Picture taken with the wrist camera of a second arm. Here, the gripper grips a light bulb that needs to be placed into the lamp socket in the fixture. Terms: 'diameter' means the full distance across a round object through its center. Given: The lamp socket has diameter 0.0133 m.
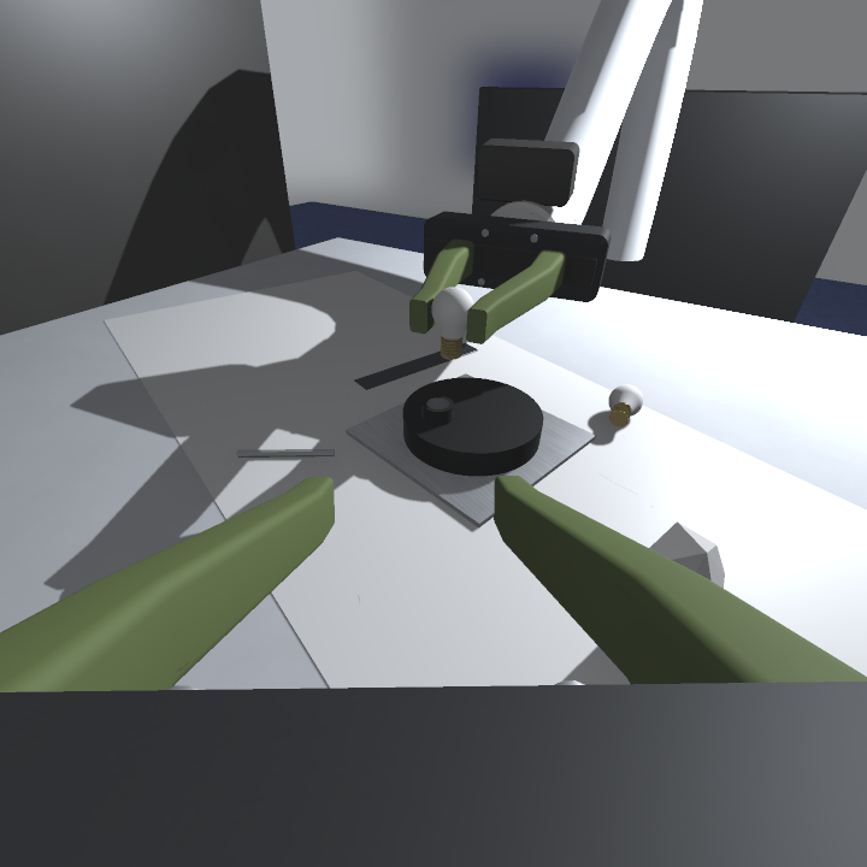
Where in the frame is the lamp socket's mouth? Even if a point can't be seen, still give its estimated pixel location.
(438, 403)
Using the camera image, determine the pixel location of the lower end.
(451, 355)
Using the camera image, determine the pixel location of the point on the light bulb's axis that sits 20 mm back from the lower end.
(452, 320)
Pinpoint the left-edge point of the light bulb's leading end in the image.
(440, 354)
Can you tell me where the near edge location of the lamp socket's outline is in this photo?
(437, 409)
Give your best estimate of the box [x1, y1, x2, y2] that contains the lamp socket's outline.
[426, 397, 449, 409]
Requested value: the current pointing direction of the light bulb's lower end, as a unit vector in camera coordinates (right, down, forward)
[-0.02, 0.82, 0.58]
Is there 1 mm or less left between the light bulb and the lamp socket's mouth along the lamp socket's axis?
No
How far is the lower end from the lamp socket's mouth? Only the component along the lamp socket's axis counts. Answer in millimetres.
33.8 mm
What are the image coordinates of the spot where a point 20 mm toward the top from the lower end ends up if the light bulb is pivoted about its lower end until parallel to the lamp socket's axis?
(452, 320)
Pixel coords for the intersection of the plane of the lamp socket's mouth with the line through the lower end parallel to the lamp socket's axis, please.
(448, 408)
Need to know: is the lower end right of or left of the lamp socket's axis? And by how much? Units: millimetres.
6.3 mm right
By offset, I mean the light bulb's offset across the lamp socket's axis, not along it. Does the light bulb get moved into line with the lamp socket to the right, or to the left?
left
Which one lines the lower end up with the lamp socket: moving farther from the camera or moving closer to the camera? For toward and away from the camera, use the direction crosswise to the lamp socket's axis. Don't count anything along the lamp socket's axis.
Farther
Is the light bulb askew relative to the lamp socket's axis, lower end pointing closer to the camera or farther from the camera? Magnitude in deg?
0.0°
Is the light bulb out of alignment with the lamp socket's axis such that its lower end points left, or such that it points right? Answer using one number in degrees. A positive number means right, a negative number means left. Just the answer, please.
0.0
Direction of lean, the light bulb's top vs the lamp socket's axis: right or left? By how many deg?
0.0°
